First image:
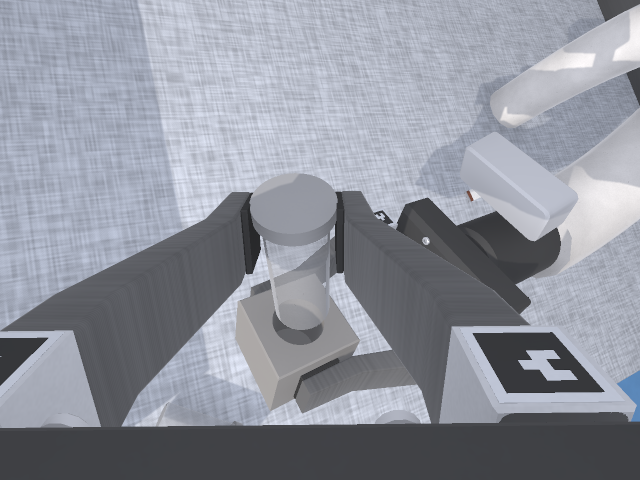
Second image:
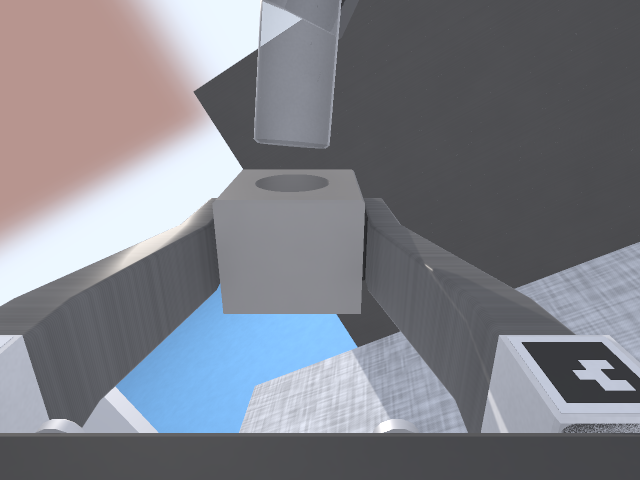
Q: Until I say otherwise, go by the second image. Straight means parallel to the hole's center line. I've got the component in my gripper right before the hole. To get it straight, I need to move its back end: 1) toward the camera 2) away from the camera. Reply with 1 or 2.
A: 1
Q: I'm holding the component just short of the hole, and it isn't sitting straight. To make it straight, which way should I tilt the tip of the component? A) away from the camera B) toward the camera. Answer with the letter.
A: A
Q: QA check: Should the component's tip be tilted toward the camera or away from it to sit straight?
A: The tip should be tilted 10° away from the camera.
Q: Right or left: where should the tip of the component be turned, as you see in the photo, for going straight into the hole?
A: right
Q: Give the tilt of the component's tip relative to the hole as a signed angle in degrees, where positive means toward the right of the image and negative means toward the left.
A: -5°
